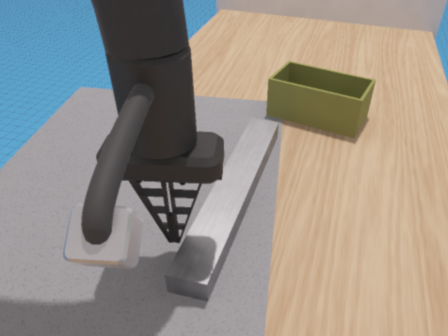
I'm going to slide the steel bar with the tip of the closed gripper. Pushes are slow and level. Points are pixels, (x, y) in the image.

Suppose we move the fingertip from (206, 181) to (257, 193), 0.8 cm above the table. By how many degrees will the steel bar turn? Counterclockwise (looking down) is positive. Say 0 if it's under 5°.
-20
